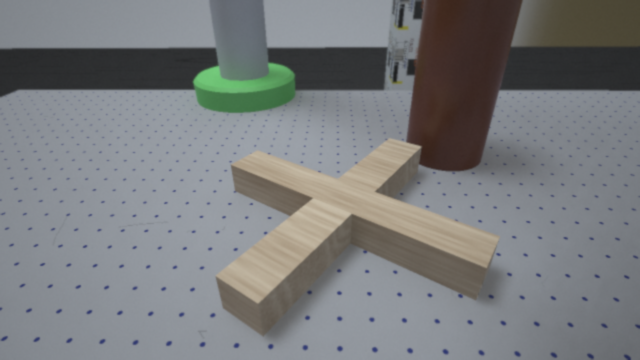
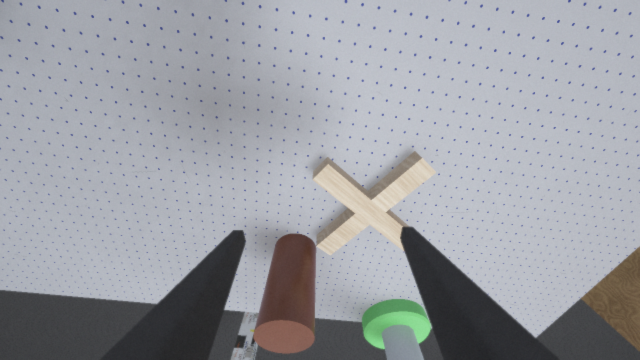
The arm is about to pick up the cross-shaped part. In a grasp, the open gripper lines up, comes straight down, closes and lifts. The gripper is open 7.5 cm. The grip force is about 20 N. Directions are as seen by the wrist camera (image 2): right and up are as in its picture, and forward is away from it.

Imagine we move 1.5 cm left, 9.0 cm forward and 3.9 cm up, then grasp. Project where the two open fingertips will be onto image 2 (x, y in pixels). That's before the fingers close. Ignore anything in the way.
[262, 166] and [346, 164]

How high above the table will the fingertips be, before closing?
0.5 cm

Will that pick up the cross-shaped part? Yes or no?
No

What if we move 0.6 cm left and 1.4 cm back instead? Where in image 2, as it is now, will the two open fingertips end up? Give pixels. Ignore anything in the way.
[219, 244] and [399, 240]

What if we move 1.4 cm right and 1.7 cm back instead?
[265, 246] and [451, 242]

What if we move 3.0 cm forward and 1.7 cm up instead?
[261, 195] and [382, 192]

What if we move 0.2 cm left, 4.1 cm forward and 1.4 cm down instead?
[261, 241] and [374, 238]

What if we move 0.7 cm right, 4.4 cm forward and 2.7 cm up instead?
[277, 180] and [387, 177]

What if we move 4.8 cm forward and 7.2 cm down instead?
[268, 321] and [375, 319]

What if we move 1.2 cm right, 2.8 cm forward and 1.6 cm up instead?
[279, 198] and [403, 195]
